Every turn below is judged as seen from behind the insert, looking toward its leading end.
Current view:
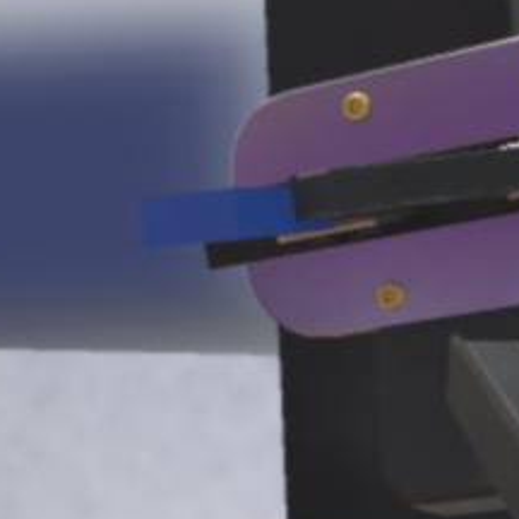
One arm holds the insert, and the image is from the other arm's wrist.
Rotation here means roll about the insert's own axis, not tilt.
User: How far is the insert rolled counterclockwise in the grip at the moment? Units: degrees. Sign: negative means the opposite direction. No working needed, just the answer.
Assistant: 6
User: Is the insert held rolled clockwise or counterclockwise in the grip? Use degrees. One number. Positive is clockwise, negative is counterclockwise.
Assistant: -6
